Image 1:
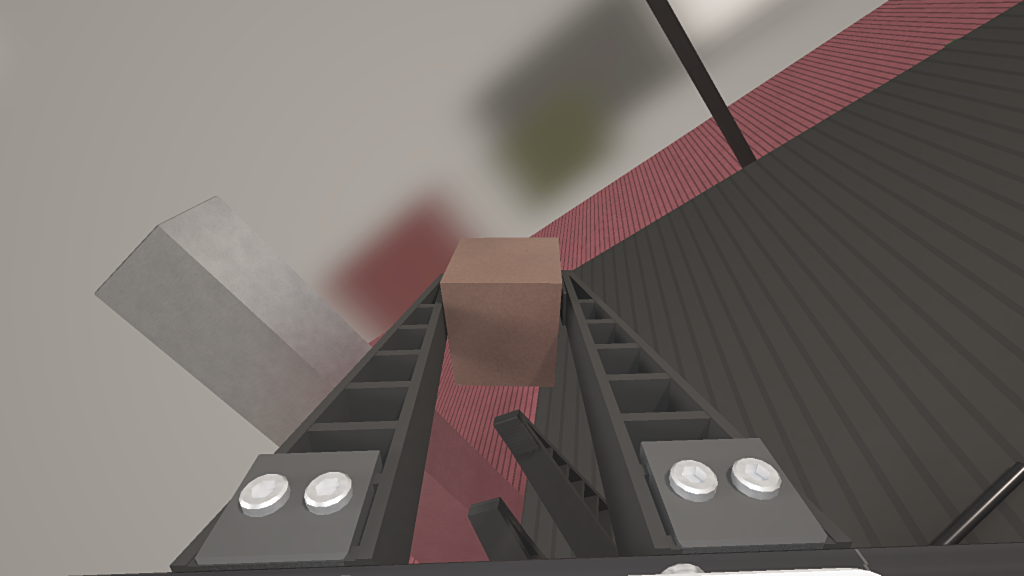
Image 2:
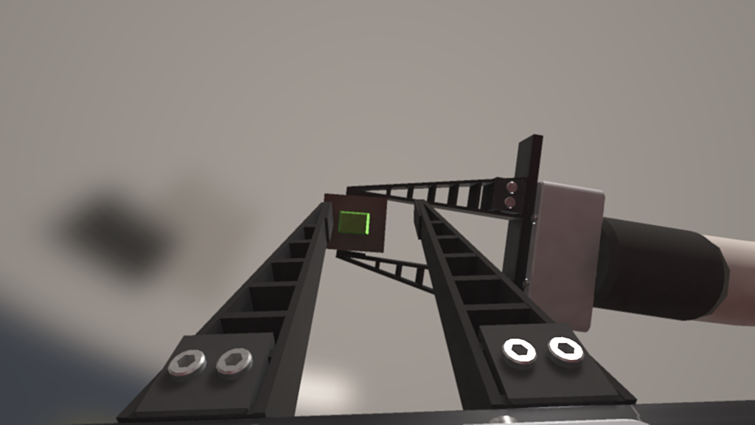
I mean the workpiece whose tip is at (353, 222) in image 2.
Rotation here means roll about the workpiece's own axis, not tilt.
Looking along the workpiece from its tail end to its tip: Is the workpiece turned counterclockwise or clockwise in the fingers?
clockwise
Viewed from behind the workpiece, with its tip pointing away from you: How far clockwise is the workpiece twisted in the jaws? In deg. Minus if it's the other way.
5
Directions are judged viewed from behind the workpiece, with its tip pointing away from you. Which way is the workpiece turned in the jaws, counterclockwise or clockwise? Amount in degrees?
5 degrees clockwise
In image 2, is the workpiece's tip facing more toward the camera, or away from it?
toward
